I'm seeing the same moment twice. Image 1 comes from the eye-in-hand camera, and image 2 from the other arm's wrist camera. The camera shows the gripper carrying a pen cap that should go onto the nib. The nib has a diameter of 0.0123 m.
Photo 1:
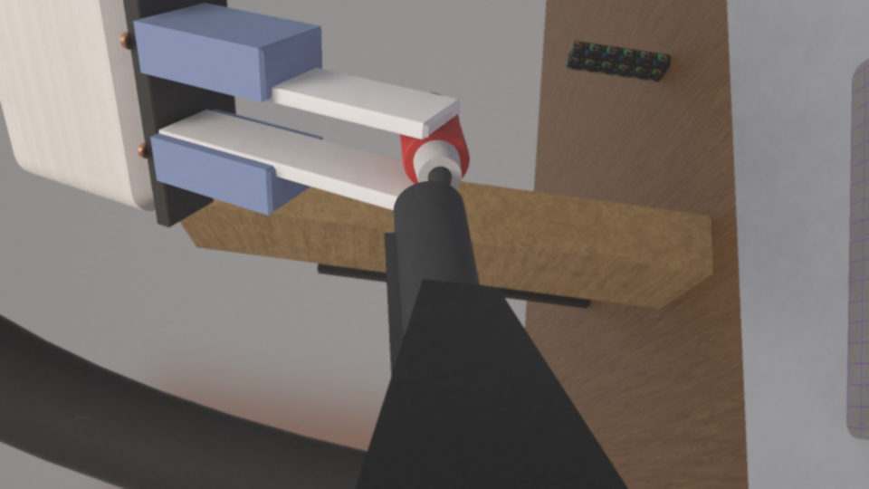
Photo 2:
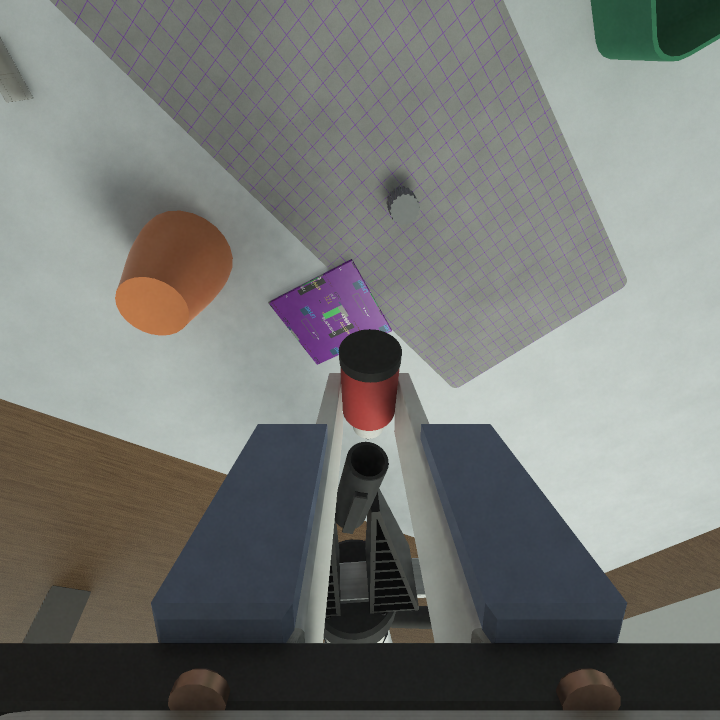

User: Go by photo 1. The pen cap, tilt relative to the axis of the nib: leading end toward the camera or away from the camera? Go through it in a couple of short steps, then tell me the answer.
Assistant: Leading end at (428, 209)
20 mm back along its center line: (436, 267)
If it were straight, that would be at (436, 255)
The difference has a component of 12.9 px away from the camera
At about 4.04 px/mm, that's 12.9 / 4.04 = 3.2 mm
Its tail end leans asin(3.2 / 20) = 9° that way, so its leading end points toward the camera
Answer: toward
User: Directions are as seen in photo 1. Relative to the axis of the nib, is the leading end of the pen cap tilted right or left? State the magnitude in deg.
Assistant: right, 1 degree
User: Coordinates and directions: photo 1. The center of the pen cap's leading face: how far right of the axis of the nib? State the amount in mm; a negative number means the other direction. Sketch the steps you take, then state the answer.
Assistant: Leading end at (428, 209), nib at (442, 188)
Gap along the axis ≈ 11.1 mm
Pushed straight on, it lands at (425, 187)
Its miss has a component of 16.5 px left
Scale that way ≈ 4.1 px/mm
Offset = 16.5 / 4.1 = 4.0 mm
Answer: -4.0
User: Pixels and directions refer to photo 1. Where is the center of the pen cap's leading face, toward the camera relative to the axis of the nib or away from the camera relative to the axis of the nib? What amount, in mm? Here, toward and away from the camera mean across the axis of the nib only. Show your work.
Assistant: Photo 1: leading end at (428, 209), nib at (442, 188)
Photo 2: leading end at (367, 460), nib at (368, 435)
Let g be the gap along the axis, d the offset away from photo 1's camera, and s the offset to the right in photo 1
s ≈ -4.0 mm
In photo 1 it looks 4.1 mm out along the axis: 0.46 g + 0.89 d + 0.02 s = 4.1
In photo 2 it looks 9.5 mm out along the axis: 0.54 g - 0.16 d - 0.83 s = 9.5
Solving: g = 11.1 mm, d = -1.1 mm
Answer: toward, 1.1 mm
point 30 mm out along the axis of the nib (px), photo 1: (455, 253)
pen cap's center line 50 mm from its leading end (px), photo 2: (349, 511)
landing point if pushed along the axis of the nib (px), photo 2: (368, 444)
